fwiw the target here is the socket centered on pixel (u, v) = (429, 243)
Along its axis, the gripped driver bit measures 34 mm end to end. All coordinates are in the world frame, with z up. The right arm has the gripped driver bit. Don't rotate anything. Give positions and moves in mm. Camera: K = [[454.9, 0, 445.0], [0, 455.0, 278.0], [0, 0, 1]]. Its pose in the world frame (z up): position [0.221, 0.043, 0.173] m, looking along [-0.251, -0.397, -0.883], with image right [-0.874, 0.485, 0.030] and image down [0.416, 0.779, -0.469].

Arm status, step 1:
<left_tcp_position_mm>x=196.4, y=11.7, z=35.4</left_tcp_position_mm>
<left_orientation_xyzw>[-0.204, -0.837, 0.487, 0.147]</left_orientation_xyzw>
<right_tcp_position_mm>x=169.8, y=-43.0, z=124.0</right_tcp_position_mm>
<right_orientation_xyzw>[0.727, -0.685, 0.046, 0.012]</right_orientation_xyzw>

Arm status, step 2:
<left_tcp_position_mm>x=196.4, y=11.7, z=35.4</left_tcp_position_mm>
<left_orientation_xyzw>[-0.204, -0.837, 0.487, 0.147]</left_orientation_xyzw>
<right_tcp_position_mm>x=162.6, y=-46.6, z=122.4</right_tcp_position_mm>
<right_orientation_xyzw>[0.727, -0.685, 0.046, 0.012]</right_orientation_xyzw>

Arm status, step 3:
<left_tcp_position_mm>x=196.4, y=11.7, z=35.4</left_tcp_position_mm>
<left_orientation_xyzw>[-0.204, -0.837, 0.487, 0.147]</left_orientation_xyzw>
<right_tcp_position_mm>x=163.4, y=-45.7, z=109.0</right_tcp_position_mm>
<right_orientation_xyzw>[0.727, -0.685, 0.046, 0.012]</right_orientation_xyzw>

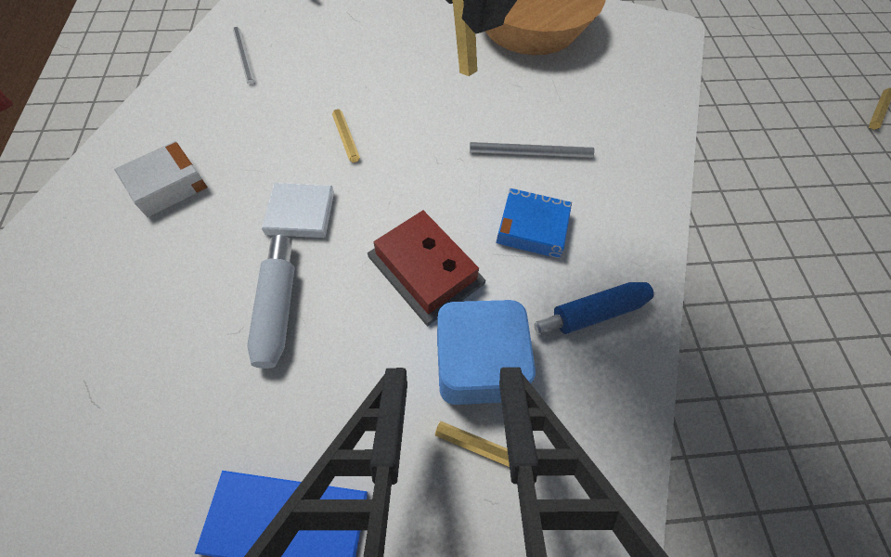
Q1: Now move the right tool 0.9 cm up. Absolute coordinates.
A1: x=163.4, y=-45.7, z=118.0
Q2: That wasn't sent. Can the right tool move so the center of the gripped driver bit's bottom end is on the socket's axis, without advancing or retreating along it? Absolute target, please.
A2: x=176.0, y=-44.9, z=109.0
